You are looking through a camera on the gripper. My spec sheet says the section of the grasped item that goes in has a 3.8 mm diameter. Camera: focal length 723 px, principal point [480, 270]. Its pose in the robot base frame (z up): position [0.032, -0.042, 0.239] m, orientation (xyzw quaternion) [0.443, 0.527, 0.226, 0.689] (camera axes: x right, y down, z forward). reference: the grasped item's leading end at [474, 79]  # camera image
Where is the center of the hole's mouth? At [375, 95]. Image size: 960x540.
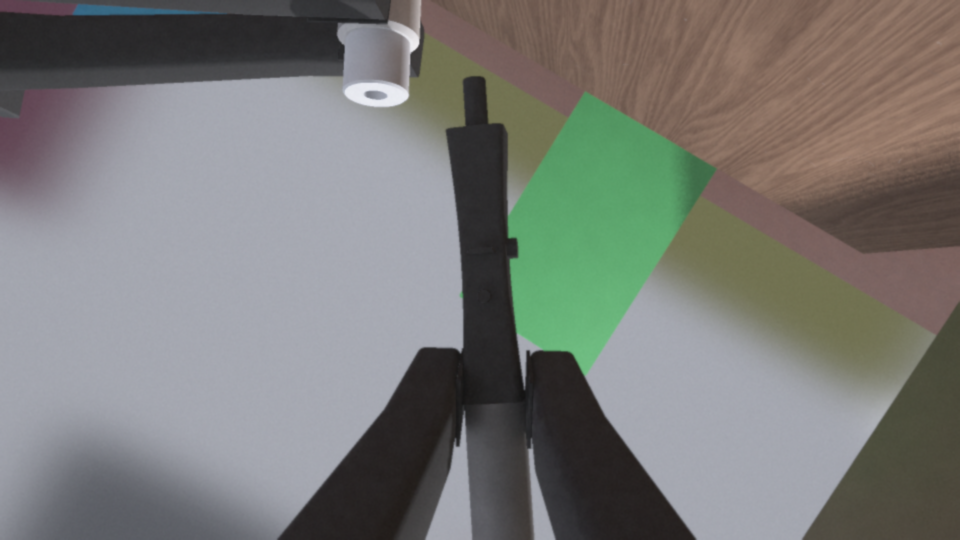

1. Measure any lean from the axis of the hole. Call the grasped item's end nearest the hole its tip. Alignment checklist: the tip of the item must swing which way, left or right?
right
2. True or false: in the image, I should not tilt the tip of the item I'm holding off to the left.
True
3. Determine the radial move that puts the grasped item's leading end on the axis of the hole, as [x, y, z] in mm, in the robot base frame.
[3.8, -17.1, 10.8]
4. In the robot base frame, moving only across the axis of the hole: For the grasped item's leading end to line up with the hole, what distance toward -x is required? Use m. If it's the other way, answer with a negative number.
-0.0038
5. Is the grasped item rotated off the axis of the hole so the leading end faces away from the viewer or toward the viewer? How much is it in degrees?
Toward, 4 deg
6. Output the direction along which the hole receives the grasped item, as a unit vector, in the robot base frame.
[0.00, -0.53, -0.85]
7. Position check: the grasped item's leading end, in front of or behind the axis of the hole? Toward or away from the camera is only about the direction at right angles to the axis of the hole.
In front
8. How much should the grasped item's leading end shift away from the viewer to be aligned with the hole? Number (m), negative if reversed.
0.0121
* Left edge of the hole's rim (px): [363, 94]
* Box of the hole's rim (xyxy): [363, 90, 387, 99]
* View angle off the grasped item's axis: 71 deg
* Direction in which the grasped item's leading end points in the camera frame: [-0.06, -1.00, 0.08]
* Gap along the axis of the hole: 0.0012 m
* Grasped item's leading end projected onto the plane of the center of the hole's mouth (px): [474, 72]
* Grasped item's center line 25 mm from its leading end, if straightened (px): [469, 229]
